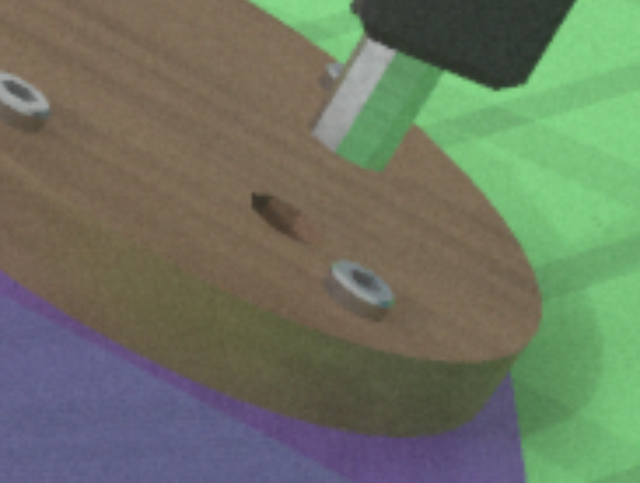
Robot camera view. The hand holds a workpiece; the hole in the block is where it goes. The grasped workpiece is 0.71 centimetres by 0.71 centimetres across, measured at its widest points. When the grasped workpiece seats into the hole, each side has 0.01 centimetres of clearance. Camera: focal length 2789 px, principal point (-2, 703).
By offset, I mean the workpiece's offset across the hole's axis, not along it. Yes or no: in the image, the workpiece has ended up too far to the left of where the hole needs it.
No
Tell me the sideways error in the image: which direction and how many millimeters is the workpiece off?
Right, 0.8 mm
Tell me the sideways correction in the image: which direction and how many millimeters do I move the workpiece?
Left, 0.8 mm
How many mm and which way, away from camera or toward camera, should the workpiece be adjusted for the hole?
4.3 mm toward the camera.
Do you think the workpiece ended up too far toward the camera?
No
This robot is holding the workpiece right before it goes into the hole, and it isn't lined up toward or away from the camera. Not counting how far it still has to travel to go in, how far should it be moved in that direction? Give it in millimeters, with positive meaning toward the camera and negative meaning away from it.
+4.3 mm
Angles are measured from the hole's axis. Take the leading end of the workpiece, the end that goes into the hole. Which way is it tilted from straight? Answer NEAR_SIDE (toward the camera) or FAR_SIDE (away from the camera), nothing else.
NEAR_SIDE
